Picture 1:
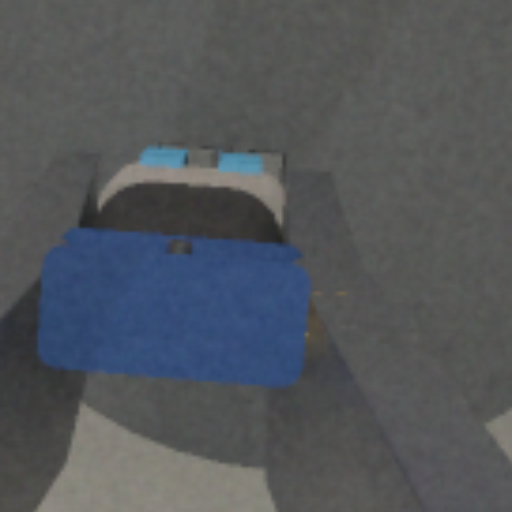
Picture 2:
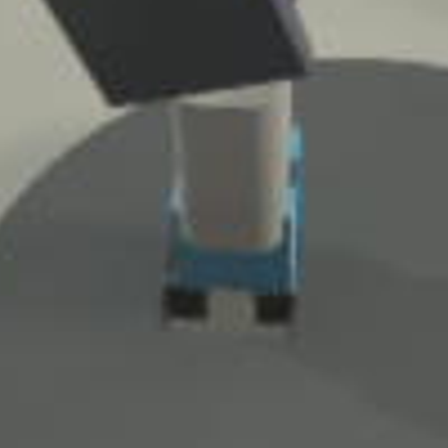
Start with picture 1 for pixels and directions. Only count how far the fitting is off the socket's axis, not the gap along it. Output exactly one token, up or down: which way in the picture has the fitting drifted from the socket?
up
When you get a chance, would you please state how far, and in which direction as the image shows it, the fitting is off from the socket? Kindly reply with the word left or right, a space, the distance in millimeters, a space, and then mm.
left 2 mm
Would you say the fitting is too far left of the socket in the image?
Yes
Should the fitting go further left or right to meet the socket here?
right
